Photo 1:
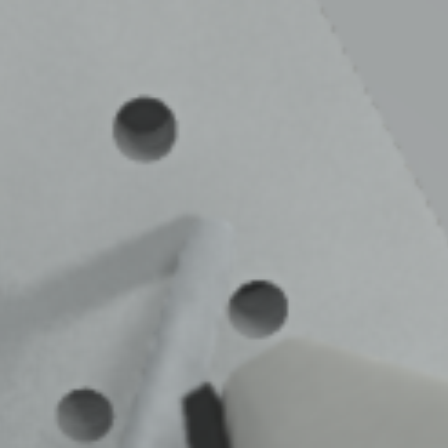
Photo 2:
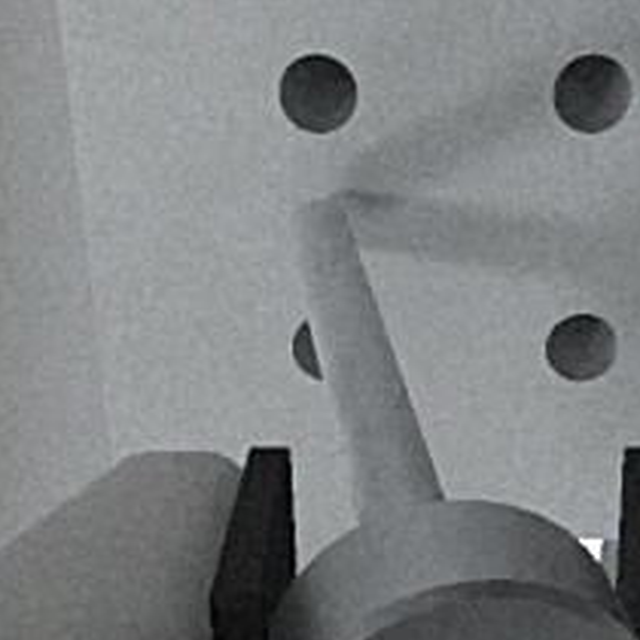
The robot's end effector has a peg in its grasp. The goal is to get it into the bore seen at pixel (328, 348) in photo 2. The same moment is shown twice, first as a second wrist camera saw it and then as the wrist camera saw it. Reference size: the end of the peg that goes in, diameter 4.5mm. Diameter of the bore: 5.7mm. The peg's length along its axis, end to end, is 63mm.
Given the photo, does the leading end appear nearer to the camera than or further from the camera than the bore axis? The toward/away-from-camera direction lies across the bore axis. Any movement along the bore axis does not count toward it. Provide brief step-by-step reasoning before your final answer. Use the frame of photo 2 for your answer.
Leading end at (317, 228), bore at (328, 348)
Gap along the axis ≈ 3.3 mm
Pushed straight in, it lands at (321, 213)
Its miss has a component of 129.5 px nearer to the camera
Scale that way ≈ 12.32 px/mm
Offset = 129.5 / 12.32 = 10.5 mm
So: nearer

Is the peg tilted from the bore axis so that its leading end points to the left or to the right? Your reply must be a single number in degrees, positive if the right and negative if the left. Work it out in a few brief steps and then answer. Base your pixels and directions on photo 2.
Leading end at (317, 228)
50 mm back along its center line: (423, 586)
If it were straight, that would be at (232, 589)
The difference has a component of 187.0 px to the right
At about 22.08 px/mm, that's 187.0 / 22.08 = 8.5 mm
Its rear end leans asin(8.5 / 50) = 10° that way, so its leading end points to the left
So: -10
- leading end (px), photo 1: (212, 239)
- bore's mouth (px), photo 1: (144, 130)
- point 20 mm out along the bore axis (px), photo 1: (147, 177)
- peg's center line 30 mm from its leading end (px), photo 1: (171, 385)
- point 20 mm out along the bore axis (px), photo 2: (307, 465)
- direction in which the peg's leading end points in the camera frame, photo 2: [-0.17, -0.48, 0.86]
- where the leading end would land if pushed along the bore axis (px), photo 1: (210, 230)

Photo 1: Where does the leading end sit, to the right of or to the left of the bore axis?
right

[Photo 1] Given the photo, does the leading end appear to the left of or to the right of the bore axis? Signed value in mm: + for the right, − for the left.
+6.1
